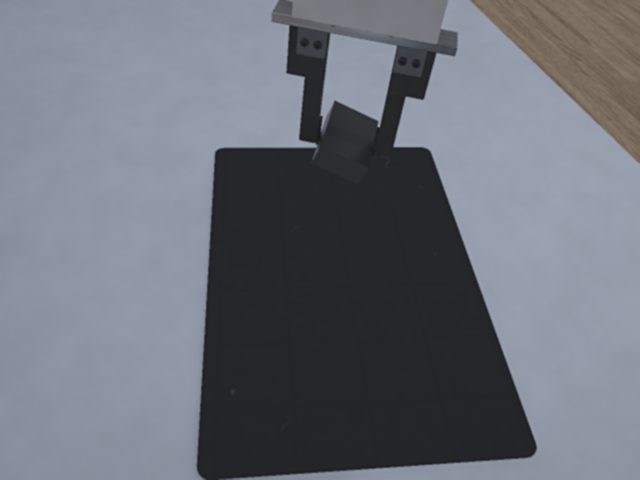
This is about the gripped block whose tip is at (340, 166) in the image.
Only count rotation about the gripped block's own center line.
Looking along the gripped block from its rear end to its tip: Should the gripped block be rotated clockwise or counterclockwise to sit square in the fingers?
clockwise

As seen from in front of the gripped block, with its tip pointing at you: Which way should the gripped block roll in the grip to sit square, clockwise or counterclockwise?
counterclockwise
